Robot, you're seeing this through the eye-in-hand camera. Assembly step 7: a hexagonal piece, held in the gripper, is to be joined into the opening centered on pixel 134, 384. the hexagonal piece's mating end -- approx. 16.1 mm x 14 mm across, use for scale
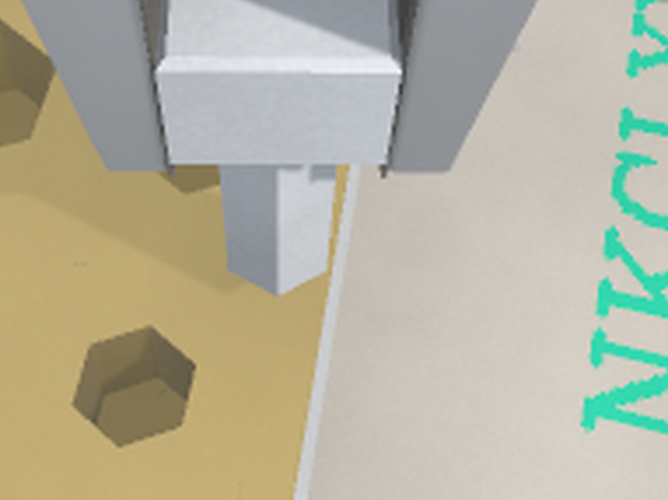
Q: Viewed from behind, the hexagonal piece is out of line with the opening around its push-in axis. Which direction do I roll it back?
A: Clockwise
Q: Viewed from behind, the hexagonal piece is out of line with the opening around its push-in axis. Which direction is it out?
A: Counterclockwise
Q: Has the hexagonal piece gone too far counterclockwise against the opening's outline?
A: Yes
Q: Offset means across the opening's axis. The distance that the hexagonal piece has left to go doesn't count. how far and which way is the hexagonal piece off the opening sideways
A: 21.2 mm right
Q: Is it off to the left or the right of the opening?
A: right
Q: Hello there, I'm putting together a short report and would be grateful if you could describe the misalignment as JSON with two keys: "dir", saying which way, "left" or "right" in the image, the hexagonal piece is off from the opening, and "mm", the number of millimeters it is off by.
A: {"dir": "right", "mm": 21.2}
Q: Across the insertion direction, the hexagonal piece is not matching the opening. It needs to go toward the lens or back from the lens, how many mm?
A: Toward the lens, 16.4 mm.
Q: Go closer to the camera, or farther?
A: Closer.
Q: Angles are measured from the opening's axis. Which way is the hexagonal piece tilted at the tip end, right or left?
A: Right
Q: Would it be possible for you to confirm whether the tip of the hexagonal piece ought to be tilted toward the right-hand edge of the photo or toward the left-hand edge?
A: It ought to be tilted toward the left-hand edge.
